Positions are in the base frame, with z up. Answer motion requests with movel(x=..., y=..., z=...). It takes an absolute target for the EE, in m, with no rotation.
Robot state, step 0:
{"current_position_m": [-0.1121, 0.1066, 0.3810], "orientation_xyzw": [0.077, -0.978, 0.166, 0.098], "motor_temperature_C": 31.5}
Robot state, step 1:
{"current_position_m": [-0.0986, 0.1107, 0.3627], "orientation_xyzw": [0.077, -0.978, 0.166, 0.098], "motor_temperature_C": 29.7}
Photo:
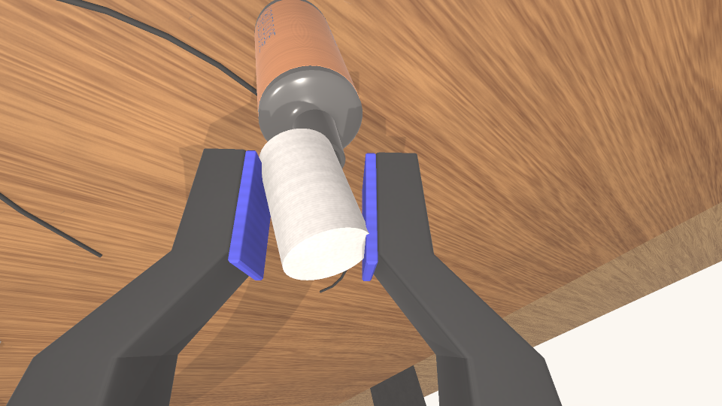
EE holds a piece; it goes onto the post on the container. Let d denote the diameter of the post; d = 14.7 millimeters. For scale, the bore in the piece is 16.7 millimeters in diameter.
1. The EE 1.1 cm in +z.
movel(x=-0.0986, y=0.1107, z=0.3737)
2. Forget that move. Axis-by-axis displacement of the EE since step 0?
[0.0135, 0.0041, -0.0183]
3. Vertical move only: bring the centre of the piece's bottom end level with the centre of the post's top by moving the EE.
movel(x=-0.0986, y=0.1107, z=0.3561)
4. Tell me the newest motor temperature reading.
29.7 C
